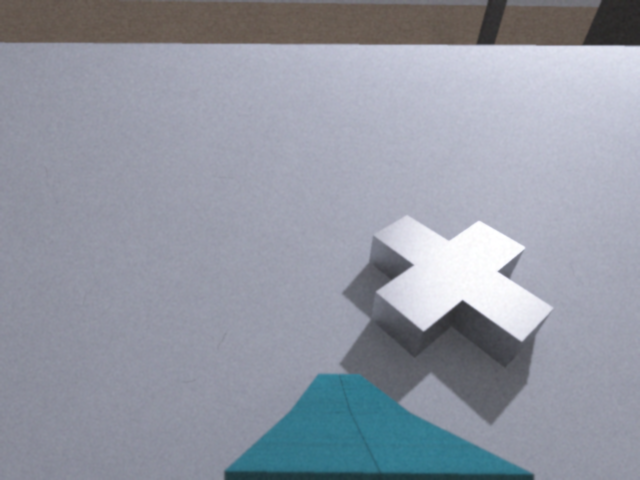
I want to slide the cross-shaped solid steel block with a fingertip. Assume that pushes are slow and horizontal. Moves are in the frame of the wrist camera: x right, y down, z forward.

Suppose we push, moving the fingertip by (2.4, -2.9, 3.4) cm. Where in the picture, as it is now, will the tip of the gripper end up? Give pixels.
(388, 291)

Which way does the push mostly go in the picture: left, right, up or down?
up

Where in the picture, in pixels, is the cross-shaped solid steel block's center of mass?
(450, 282)

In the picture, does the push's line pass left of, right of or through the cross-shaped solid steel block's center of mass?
Left of it

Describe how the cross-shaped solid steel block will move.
It slides, and turns clockwise by about 15° (seen from above).
